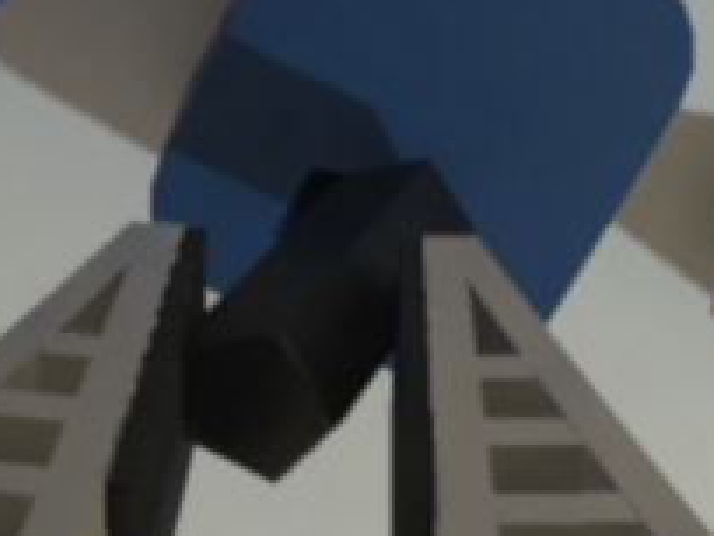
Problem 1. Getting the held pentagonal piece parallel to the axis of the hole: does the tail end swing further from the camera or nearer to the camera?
Further
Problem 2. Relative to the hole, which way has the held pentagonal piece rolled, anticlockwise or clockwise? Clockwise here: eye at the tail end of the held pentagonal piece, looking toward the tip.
Anticlockwise
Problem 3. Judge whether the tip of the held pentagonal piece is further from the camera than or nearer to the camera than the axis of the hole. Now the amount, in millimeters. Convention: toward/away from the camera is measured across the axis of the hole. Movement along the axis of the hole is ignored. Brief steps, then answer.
Tip at (404, 217), hole at (345, 226)
Gap along the axis ≈ 4.5 mm
Pushed straight in, it lands at (404, 198)
Its miss has a component of 29.4 px nearer to the camera
Scale that way ≈ 9.58 px/mm
Offset = 29.4 / 9.58 = 3.1 mm
Final answer: Nearer, 3.1 mm
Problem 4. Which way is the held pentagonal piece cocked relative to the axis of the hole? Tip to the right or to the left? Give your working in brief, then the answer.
Tip at (404, 217)
30 mm back along its center line: (291, 354)
If it were straight, that would be at (408, 380)
The difference has a component of 117.8 px to the left
At about 13.94 px/mm, that's 117.8 / 13.94 = 8.5 mm
Its tail end leans asin(8.5 / 30) = 16° that way, so its tip points to the right
Final answer: Right
